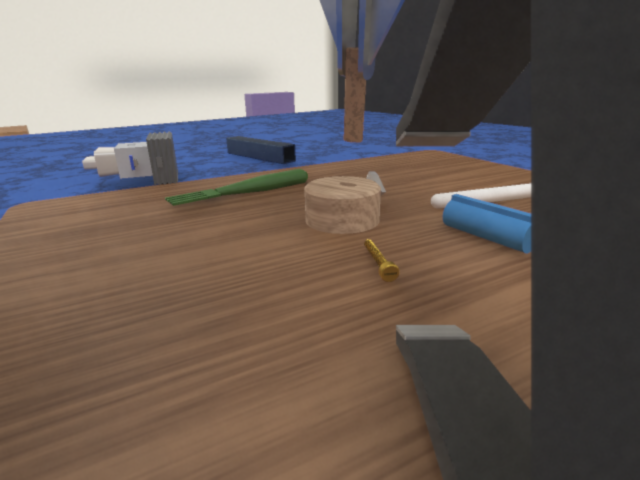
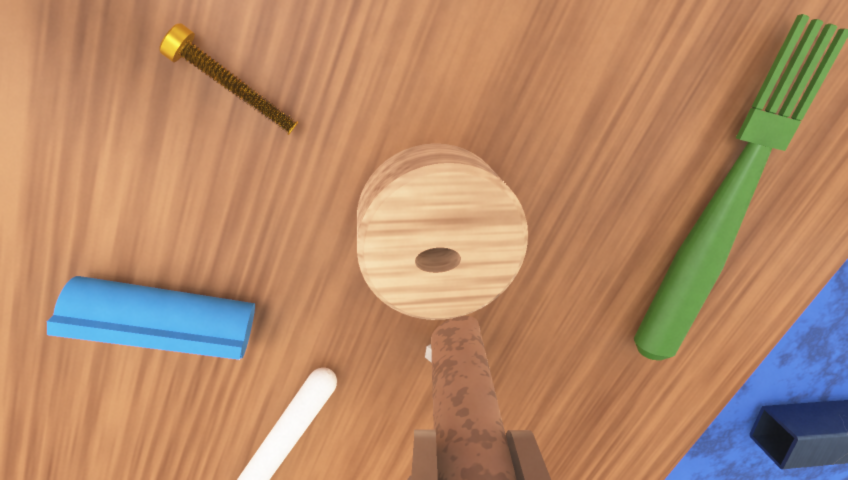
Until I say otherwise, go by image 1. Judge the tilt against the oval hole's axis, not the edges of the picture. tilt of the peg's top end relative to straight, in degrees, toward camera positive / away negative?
+11°
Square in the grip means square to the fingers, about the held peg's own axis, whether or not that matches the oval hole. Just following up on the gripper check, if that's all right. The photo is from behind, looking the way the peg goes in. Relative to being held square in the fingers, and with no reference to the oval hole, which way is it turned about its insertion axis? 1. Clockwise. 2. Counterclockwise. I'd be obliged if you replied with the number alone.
2
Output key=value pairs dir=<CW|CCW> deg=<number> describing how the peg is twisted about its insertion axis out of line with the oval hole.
dir=CCW deg=29
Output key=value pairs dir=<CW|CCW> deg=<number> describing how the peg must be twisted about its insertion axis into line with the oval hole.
dir=CW deg=29
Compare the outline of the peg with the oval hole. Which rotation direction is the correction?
Clockwise
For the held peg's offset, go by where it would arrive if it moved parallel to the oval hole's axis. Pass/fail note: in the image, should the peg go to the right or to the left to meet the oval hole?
To the left
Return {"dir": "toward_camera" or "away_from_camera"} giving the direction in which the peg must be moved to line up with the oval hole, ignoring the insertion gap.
{"dir": "toward_camera"}
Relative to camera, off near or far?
Far
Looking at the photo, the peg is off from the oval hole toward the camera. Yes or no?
No
